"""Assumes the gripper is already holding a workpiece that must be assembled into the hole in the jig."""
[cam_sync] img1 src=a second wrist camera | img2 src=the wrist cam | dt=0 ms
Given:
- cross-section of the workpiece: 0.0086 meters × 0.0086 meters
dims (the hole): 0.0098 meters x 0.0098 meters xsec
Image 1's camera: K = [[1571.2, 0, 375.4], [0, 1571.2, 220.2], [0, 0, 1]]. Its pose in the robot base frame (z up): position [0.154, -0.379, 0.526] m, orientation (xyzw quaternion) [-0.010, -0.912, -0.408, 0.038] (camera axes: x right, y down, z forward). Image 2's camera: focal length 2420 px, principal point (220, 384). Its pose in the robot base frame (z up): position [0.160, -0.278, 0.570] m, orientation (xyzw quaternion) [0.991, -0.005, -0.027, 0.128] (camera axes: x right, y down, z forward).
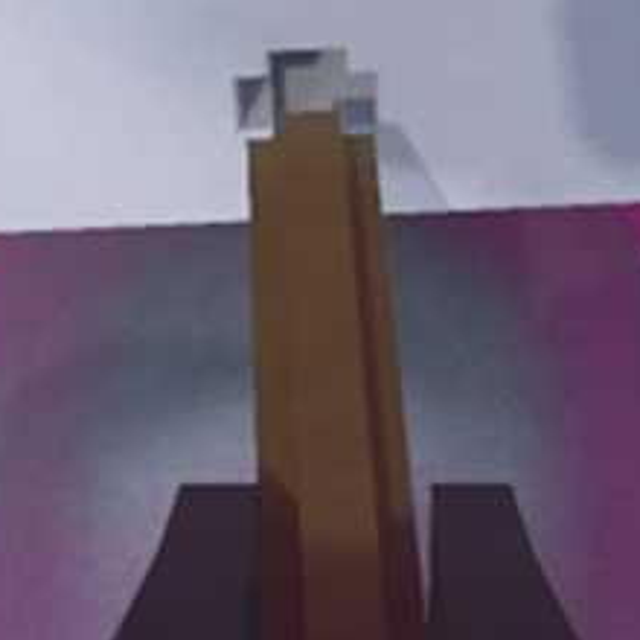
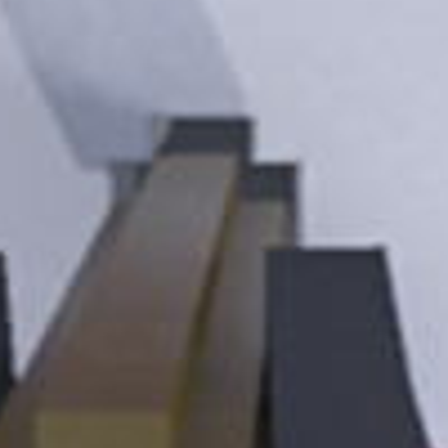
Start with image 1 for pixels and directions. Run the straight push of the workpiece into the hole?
Yes. It's lined up and straight, so slide it straight in.
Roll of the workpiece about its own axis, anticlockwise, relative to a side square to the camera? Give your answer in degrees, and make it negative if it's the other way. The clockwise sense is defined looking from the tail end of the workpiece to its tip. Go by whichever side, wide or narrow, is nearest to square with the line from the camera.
-2
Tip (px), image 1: (311, 156)
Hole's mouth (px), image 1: (309, 104)
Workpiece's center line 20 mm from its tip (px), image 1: (327, 397)
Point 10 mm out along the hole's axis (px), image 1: (316, 209)
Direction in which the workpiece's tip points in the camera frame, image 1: [-0.08, -0.74, 0.66]
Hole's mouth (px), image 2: (202, 211)
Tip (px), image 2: (198, 241)
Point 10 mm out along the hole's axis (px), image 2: (190, 249)
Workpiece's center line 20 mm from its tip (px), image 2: (170, 333)
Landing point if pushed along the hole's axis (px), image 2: (205, 220)
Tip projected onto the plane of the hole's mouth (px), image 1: (307, 100)
